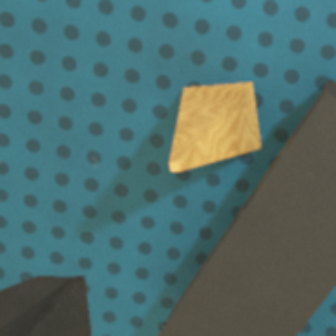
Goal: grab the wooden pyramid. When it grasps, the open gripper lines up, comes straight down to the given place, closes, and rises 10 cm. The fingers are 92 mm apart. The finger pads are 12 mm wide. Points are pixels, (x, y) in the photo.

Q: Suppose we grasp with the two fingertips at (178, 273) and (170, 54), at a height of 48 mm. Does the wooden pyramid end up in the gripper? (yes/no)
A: yes
